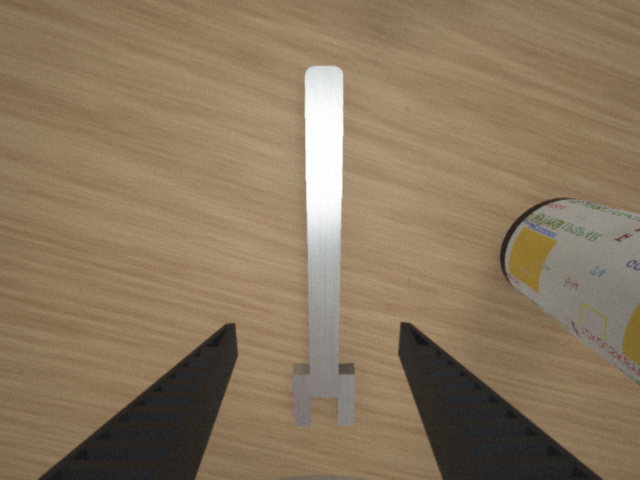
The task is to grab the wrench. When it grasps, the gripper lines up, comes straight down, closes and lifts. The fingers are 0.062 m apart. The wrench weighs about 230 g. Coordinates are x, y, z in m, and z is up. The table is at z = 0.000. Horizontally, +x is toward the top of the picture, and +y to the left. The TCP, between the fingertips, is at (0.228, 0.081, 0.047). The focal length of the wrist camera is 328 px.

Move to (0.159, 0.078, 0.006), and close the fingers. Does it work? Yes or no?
Yes

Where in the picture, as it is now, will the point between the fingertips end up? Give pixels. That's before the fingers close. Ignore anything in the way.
(323, 400)

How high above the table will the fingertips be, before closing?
0.006 m

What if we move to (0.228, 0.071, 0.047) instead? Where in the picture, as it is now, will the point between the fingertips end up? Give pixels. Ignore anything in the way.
(344, 338)

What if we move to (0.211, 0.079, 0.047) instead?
(322, 377)

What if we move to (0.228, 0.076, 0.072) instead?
(334, 386)

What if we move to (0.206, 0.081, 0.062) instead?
(318, 416)
